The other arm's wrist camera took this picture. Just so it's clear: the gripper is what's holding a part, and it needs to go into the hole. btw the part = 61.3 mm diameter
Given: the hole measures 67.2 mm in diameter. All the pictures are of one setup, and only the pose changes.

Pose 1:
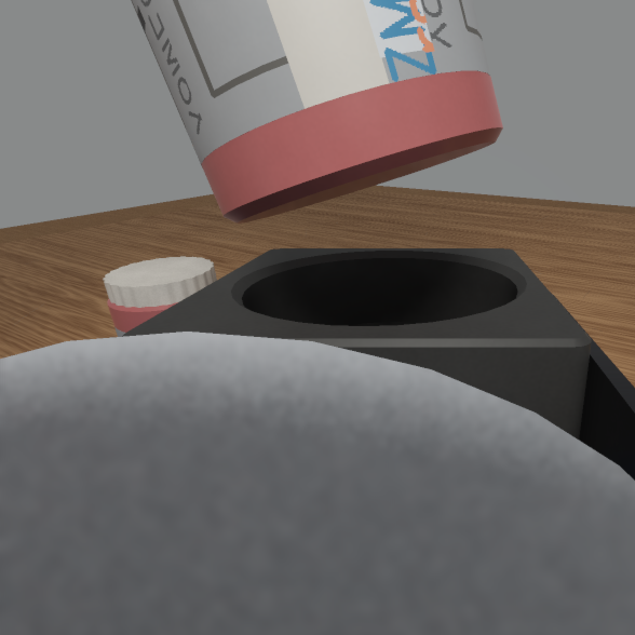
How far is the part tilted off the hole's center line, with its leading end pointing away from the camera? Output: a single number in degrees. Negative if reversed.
-5
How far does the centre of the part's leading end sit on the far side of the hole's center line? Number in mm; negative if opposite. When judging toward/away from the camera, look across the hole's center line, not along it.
-7.3
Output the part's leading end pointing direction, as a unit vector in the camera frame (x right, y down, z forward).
[0.29, 0.91, 0.28]

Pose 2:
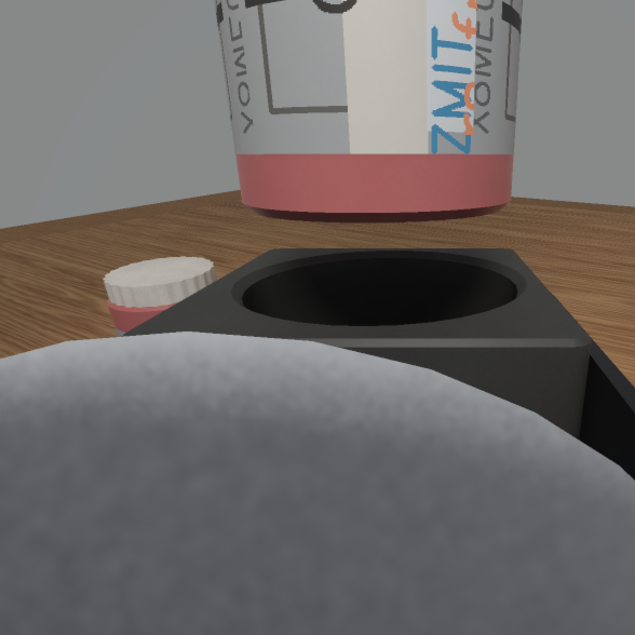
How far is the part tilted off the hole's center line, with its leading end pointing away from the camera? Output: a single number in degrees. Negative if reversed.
0
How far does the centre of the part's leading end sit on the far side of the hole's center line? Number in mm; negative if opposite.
0.0
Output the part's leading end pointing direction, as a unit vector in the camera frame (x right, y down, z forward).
[0.00, 0.94, 0.34]

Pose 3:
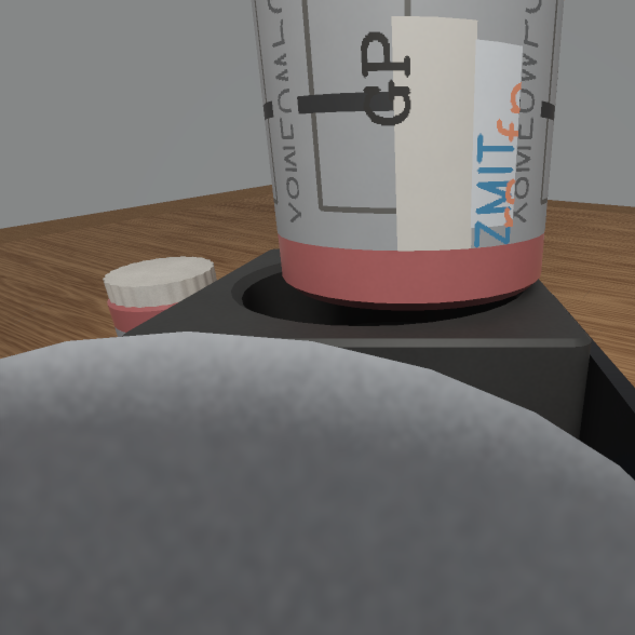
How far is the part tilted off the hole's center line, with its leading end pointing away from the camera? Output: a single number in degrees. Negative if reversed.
0
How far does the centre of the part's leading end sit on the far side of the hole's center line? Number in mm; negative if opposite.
-2.7
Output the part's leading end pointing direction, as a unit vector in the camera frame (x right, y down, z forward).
[0.00, 0.94, 0.34]

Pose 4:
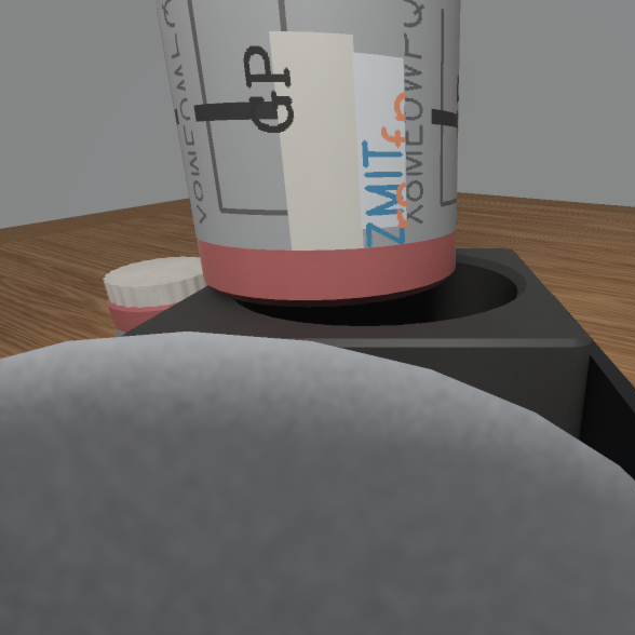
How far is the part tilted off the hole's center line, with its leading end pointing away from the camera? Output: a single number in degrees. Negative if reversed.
0
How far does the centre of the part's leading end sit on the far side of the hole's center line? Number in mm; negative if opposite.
4.7
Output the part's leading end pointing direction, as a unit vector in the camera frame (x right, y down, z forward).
[0.00, 0.94, 0.34]

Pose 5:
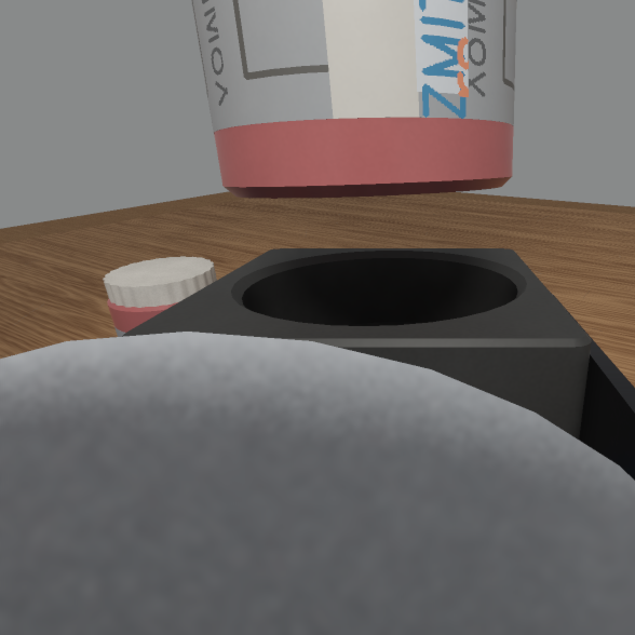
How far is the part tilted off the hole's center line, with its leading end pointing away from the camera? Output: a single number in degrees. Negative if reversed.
-2
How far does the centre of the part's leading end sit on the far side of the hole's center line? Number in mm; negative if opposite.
-5.9
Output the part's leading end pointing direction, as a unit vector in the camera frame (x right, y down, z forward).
[0.03, 0.95, 0.32]

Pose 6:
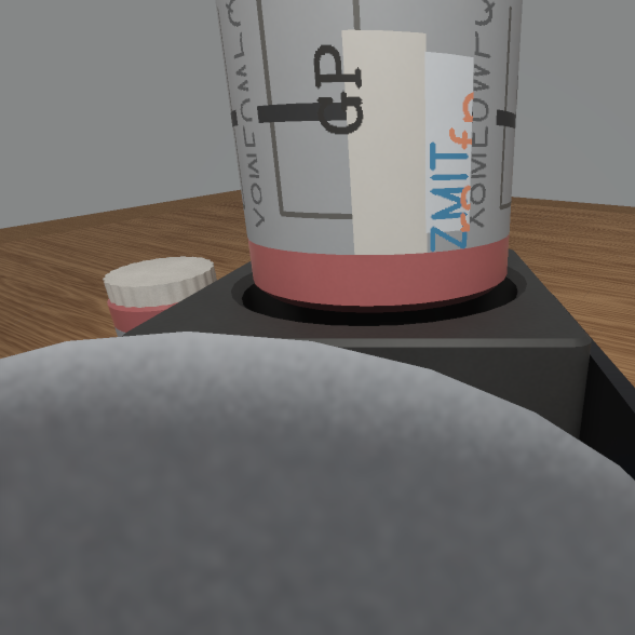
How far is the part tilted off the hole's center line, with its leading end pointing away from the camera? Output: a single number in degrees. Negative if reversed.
0
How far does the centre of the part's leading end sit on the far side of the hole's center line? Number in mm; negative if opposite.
0.3
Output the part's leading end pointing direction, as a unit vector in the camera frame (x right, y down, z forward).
[0.00, 0.94, 0.34]

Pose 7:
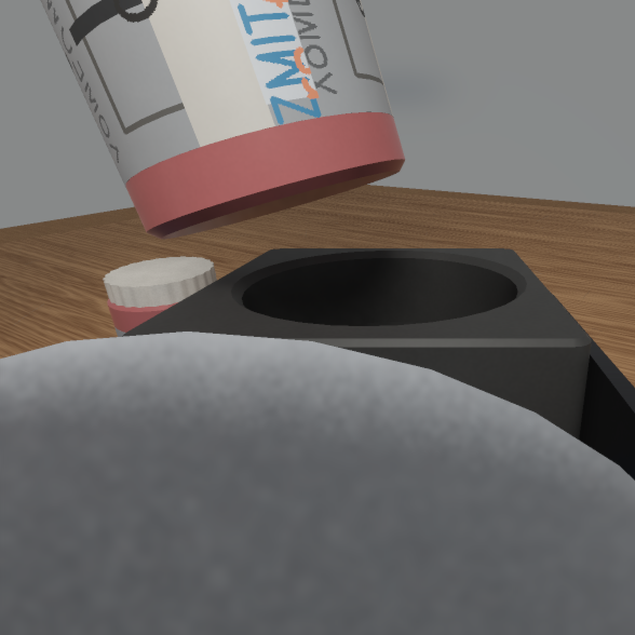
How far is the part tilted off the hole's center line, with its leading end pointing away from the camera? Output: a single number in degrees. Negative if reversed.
-6
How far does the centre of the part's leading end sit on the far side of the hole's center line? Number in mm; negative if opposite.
6.9
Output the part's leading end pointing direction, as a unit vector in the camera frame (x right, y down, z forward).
[0.27, 0.92, 0.28]

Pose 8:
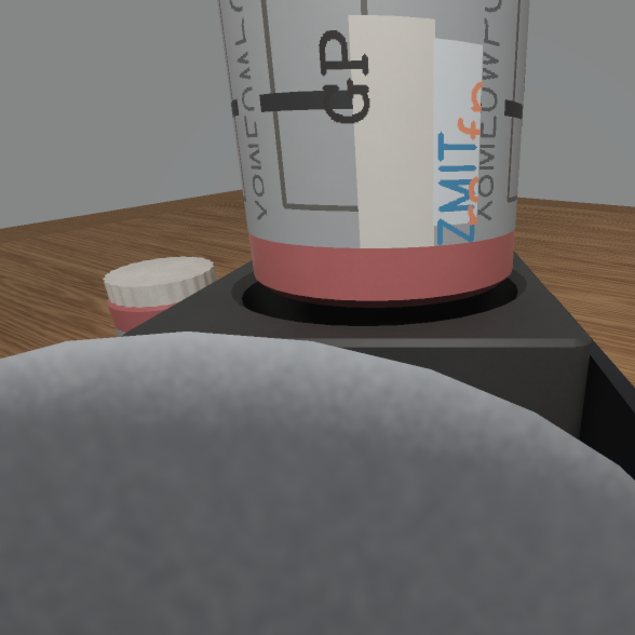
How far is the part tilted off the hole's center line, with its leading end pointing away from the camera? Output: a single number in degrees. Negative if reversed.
0
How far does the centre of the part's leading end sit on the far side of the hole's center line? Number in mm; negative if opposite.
-1.5
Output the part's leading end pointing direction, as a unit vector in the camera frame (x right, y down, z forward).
[0.00, 0.94, 0.34]
